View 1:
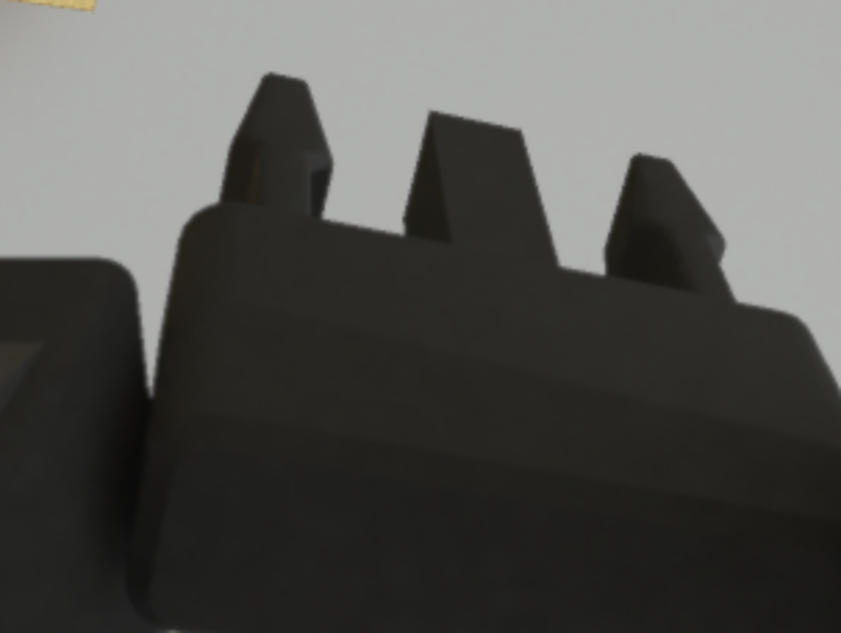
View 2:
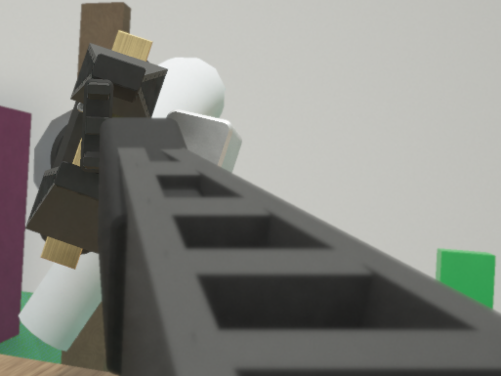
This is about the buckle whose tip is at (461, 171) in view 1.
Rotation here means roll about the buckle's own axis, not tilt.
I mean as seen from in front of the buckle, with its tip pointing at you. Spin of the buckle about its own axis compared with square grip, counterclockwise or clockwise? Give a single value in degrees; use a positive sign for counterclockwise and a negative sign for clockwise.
+16
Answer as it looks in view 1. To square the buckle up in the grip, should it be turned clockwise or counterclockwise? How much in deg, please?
counterclockwise, 16°
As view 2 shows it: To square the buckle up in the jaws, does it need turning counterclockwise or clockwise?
clockwise
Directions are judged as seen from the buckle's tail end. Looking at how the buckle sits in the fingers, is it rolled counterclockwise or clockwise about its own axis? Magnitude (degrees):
clockwise, 16°
